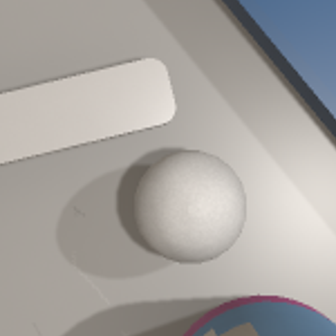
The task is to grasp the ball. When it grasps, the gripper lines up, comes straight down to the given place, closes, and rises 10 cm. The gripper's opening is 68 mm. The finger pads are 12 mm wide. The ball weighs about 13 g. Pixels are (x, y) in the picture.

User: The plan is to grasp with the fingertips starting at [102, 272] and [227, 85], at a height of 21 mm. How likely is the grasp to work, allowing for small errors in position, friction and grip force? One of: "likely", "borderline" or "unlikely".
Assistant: borderline
